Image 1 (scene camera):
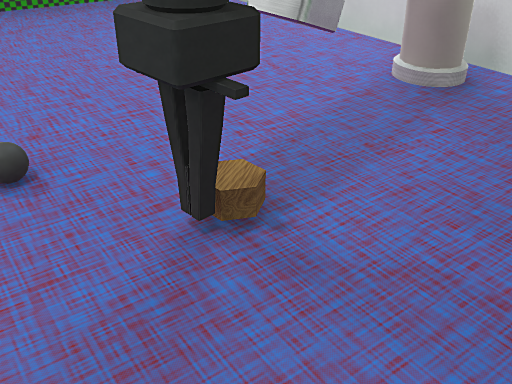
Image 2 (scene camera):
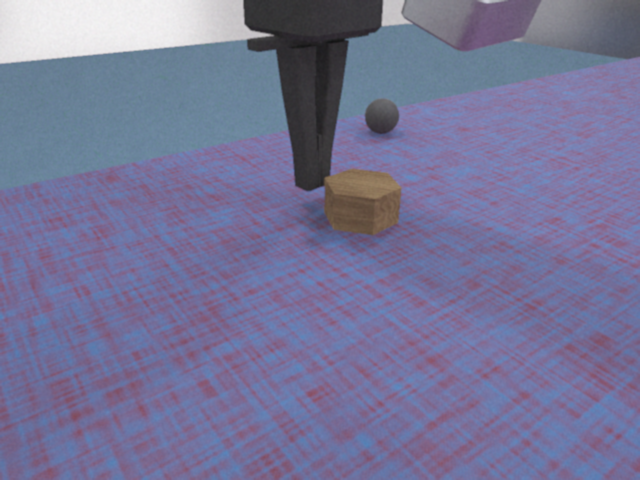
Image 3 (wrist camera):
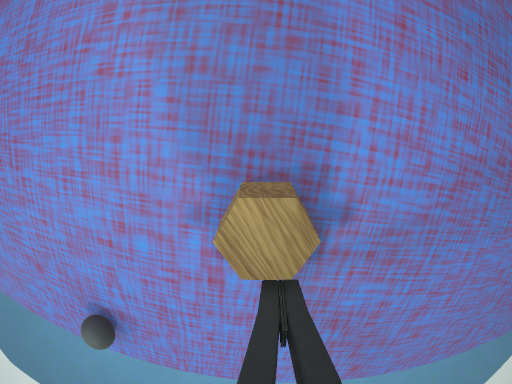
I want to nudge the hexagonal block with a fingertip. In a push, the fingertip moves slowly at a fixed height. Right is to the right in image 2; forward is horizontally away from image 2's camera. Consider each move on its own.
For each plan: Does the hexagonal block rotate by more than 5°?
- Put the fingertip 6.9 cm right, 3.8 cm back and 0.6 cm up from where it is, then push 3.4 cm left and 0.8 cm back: Yes.
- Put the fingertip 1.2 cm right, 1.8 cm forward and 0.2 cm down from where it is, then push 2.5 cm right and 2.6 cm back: Yes.
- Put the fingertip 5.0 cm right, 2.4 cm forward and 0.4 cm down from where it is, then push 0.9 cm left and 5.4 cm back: Yes.
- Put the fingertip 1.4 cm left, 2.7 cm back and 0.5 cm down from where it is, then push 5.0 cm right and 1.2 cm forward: Yes.
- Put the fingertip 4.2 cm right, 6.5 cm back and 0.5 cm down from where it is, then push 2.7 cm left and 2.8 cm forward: Yes.
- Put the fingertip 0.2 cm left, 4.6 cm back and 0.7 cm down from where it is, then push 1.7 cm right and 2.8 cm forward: Yes.
